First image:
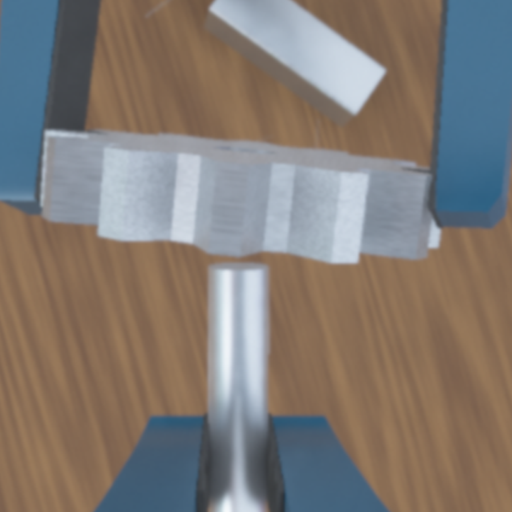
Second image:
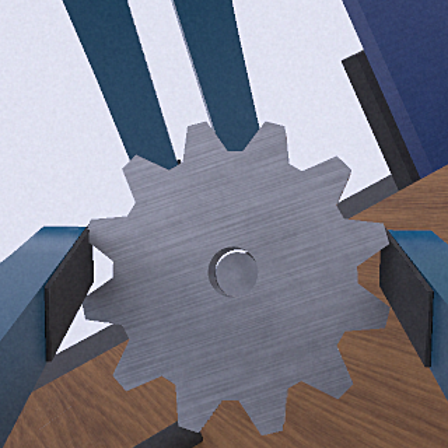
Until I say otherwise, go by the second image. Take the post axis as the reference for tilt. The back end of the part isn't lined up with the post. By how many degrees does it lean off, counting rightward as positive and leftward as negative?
-6°
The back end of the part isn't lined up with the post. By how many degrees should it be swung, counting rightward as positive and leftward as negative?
+6°
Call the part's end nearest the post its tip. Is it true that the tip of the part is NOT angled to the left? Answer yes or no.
yes
